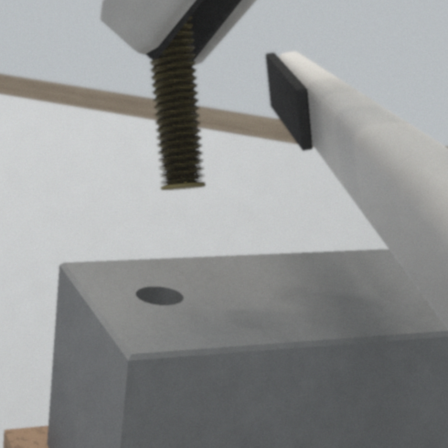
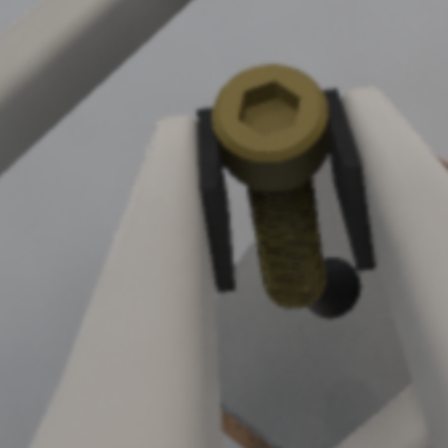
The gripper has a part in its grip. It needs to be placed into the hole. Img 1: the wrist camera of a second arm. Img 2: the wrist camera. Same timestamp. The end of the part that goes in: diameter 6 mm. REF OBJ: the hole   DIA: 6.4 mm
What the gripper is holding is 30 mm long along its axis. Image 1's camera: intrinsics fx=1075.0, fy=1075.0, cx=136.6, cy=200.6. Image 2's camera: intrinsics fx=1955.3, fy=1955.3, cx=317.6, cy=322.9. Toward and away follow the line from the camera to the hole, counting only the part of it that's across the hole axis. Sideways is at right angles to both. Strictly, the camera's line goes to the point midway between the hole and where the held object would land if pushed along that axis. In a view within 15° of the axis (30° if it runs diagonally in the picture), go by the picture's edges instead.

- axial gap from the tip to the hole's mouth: 15.2 mm
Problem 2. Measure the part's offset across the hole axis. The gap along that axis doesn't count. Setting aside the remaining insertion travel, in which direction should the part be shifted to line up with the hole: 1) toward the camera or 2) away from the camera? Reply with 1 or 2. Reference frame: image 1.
2
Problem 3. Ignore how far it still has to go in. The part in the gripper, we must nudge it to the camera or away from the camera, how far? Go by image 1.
Away from the camera, 0.7 mm.
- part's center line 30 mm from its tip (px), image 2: (269, 109)
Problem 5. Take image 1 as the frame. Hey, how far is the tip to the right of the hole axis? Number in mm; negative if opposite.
1.6
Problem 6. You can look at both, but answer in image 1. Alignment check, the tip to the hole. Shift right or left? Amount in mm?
left, 1.6 mm
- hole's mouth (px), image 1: (159, 295)
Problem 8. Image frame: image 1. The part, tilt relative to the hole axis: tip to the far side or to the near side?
near side
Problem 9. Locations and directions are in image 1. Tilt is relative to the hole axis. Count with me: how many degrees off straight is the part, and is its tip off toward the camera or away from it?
19 degrees, toward the camera.
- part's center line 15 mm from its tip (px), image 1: (173, 70)
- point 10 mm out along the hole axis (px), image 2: (305, 272)
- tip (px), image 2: (294, 282)
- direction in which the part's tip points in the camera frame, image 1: [0.08, 1.00, -0.03]
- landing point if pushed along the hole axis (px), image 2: (333, 304)
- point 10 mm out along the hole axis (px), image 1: (166, 223)
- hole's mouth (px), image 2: (330, 287)
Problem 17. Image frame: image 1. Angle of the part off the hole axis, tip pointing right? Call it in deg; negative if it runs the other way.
11
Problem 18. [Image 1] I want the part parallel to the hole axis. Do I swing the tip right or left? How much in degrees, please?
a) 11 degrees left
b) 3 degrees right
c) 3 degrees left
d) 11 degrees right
a
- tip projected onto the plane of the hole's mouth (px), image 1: (171, 298)
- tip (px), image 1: (183, 188)
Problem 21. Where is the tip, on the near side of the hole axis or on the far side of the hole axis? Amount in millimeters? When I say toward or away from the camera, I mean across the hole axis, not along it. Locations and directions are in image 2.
near side, 1.1 mm
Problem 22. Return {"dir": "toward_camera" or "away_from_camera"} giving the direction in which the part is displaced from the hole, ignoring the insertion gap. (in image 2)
{"dir": "toward_camera"}
